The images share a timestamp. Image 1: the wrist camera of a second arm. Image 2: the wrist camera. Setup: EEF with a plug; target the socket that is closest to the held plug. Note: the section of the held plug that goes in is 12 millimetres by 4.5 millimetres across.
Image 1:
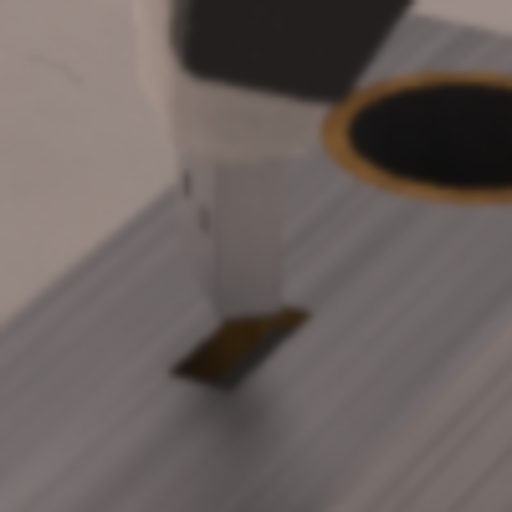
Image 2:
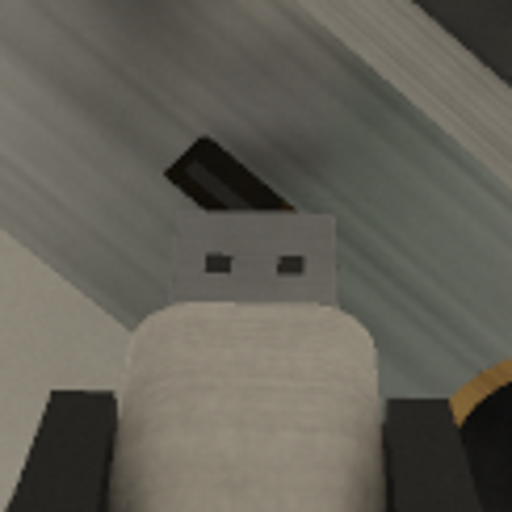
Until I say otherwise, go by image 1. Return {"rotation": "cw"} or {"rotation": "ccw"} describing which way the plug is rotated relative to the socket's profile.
{"rotation": "ccw"}

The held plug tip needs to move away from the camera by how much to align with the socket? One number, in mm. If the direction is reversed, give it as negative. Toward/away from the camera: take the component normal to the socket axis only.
-1

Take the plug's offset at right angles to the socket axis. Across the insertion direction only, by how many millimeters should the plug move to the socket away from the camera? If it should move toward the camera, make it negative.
-1 mm
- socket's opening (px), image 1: (241, 343)
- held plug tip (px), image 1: (229, 276)
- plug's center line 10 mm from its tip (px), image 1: (228, 137)
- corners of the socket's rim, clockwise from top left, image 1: (164, 374), (251, 295), (316, 313), (230, 392)
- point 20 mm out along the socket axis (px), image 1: (238, 63)
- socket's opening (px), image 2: (240, 201)
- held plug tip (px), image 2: (255, 235)
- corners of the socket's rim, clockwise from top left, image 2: (161, 174), (204, 132), (318, 228), (275, 268)
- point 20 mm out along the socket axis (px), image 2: (228, 412)
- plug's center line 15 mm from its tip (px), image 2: (250, 399)
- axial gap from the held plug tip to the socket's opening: 4 mm
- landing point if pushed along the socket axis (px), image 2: (257, 196)
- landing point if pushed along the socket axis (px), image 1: (229, 334)
